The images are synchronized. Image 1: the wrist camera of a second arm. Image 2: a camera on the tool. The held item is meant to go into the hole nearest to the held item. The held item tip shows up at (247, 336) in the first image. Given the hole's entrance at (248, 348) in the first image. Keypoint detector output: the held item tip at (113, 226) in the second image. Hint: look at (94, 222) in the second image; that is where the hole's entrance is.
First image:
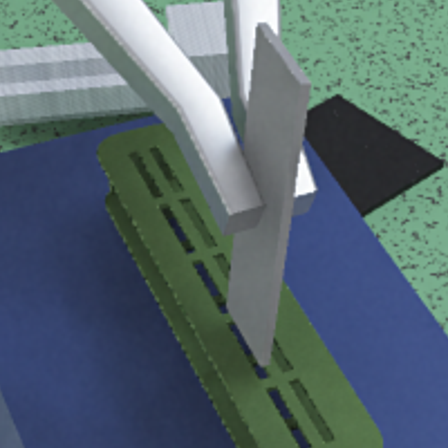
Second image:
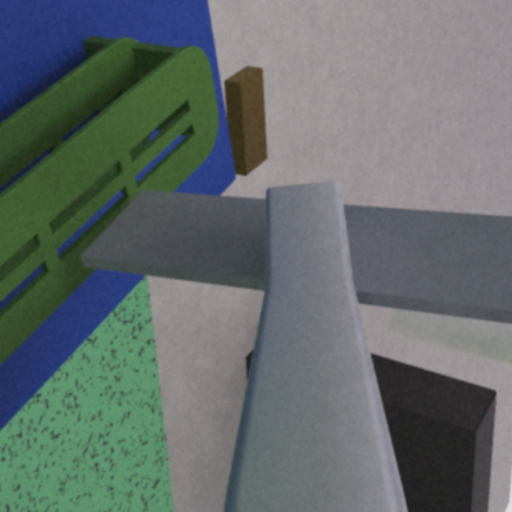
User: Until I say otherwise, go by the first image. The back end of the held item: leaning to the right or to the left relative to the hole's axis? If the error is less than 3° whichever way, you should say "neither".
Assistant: Right

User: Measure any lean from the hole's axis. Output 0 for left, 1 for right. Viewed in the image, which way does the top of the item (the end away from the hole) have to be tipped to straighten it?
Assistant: 0

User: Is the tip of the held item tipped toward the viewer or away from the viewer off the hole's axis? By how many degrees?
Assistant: 0°
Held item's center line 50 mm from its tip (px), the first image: (268, 174)
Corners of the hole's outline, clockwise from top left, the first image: (226, 322), (236, 319), (270, 376), (260, 379)
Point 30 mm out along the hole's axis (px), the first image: (242, 258)
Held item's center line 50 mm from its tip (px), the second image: (353, 251)
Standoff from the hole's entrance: 4.6 mm
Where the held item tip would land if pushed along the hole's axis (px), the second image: (95, 222)
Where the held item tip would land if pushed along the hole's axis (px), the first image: (248, 349)
